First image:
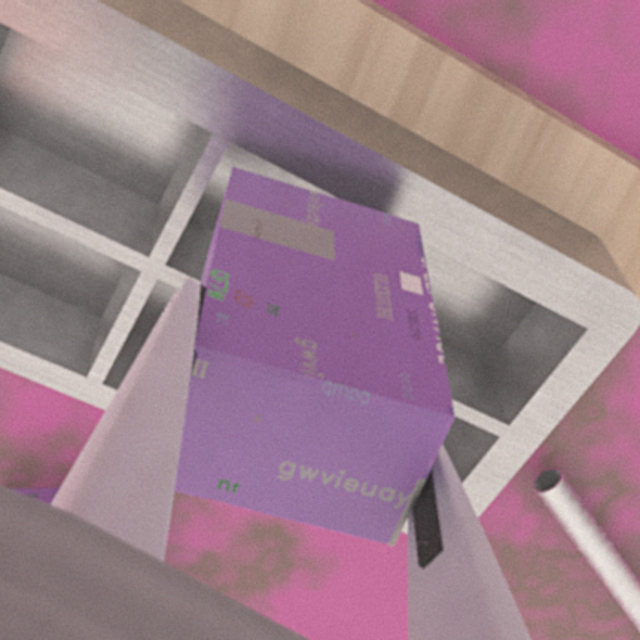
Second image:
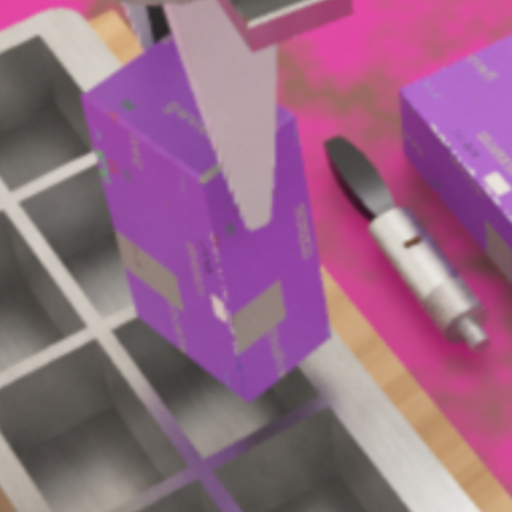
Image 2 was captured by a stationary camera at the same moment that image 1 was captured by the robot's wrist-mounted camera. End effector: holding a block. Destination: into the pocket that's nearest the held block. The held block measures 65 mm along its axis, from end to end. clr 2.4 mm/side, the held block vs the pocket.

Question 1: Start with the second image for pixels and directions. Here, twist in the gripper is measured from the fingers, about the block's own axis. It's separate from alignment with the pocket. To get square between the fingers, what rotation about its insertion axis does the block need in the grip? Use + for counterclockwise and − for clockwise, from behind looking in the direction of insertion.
-19°
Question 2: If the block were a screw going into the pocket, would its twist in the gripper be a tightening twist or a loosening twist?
It would be a loosening twist of 19 degrees.
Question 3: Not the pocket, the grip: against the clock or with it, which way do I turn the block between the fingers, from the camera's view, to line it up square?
with
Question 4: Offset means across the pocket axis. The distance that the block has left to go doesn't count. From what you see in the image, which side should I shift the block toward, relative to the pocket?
The left
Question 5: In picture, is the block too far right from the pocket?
Yes
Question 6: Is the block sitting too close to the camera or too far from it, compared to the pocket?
Too far
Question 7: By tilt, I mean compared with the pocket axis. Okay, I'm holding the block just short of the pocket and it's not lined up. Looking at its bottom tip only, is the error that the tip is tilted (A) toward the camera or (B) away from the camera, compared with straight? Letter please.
A
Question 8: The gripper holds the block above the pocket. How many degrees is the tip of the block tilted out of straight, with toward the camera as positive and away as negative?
+4°
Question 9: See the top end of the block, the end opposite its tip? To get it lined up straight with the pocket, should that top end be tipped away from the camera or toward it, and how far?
Toward the camera, 4 degrees.
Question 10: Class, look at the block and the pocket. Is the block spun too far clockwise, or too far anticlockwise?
anticlockwise
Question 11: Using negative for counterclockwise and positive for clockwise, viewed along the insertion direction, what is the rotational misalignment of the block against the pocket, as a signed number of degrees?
-12°
